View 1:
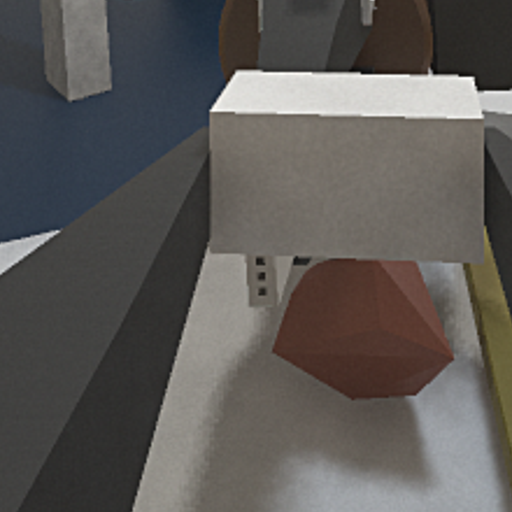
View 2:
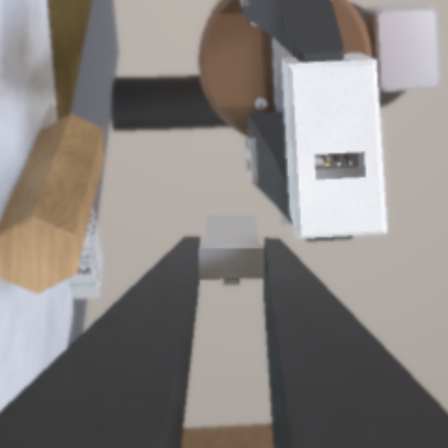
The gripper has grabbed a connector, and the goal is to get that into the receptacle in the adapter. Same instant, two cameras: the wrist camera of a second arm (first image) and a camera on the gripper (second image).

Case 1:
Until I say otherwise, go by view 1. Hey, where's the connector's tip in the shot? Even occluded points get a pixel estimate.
(261, 276)
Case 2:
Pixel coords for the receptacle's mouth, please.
(332, 129)
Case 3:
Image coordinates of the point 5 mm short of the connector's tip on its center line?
(267, 258)
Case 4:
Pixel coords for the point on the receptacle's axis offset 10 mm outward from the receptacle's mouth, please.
(337, 107)
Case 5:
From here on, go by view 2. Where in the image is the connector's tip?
(231, 226)
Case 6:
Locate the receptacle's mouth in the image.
(340, 165)
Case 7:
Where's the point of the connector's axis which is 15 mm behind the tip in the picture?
(231, 251)
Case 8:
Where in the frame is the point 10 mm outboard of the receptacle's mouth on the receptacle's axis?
(348, 178)
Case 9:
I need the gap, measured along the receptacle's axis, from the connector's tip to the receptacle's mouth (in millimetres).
0 mm
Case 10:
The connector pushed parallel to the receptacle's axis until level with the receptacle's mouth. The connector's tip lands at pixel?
(231, 226)
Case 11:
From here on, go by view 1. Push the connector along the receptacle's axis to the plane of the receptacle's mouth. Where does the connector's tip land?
(260, 277)
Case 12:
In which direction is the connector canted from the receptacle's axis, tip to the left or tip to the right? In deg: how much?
left, 2 degrees
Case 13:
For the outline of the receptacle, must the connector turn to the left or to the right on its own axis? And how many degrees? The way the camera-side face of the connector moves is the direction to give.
right, 3 degrees
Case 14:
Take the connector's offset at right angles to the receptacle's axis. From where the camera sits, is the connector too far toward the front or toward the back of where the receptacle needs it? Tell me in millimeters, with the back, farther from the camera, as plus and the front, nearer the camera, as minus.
+27 mm
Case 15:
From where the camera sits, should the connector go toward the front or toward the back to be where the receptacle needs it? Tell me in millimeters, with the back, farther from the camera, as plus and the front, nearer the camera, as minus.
-27 mm
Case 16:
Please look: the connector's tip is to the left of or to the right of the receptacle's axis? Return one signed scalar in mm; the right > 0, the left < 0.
-5
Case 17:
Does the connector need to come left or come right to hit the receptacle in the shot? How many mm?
Right, 5 mm
